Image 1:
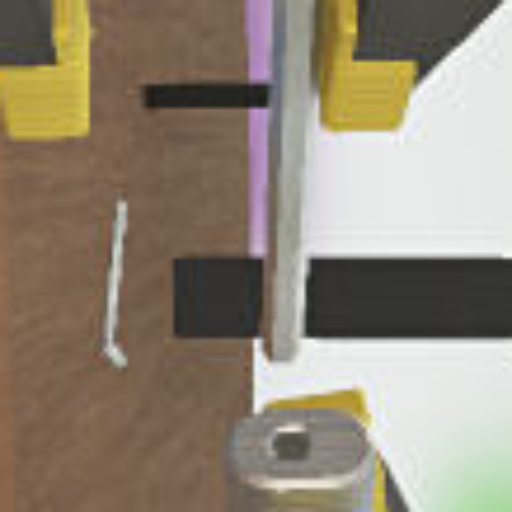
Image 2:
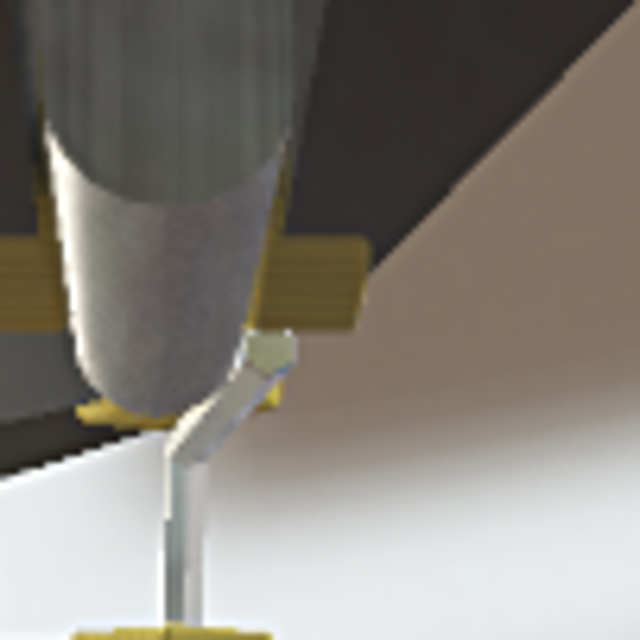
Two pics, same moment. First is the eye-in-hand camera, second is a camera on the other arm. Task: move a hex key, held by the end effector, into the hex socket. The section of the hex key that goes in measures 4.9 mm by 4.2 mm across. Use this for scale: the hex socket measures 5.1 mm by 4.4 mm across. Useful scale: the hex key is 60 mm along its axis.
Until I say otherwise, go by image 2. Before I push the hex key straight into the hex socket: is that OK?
Not yet. Swing the hex key's back end 5° right and 2° toward the bottom of the picture, pivoting on its tip. Move the hex key 9 mm left and 1 mm toward the top of the picture. Then slide it straight in.
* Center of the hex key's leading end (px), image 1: (280, 351)
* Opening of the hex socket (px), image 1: (290, 443)
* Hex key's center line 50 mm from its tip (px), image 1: (297, 14)
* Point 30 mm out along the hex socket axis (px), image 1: (290, 252)
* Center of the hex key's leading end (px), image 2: (268, 349)
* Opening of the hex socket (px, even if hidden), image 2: (158, 319)
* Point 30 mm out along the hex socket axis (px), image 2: (155, 398)
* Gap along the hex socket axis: 6 mm
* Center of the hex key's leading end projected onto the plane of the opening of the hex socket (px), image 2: (274, 330)
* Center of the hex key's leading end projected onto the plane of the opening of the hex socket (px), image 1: (281, 388)
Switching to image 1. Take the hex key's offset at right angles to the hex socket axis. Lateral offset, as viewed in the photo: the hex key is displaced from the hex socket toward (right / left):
Left
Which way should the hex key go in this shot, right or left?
It should go right.
